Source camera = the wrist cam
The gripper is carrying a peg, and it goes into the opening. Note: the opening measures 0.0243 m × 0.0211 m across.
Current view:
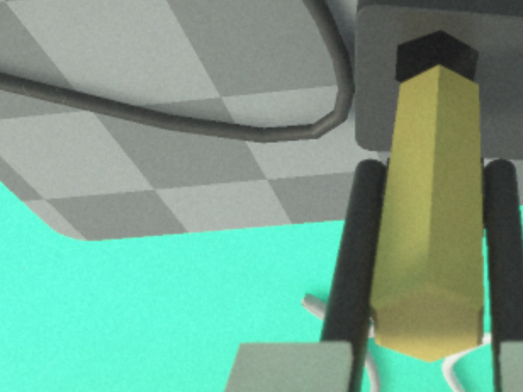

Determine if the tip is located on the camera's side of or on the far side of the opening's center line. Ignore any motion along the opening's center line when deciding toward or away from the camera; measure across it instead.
far side

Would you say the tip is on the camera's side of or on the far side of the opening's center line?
far side

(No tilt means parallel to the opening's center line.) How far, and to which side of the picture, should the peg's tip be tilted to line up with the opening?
2° to the left

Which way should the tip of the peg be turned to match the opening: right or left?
Left

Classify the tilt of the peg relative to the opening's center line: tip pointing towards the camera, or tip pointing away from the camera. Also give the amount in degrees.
12° away

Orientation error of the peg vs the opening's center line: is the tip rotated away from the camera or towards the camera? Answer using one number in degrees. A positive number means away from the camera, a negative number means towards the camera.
12

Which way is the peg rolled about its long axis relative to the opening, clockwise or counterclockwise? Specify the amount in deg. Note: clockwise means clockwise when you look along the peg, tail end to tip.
7° counterclockwise
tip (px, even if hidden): [440, 100]
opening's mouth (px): [436, 65]
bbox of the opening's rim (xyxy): [395, 31, 478, 96]
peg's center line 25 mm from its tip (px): [437, 159]
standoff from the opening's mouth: 4.9 mm
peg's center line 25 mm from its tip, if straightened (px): [440, 174]
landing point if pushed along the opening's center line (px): [440, 87]
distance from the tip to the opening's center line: 8.0 mm
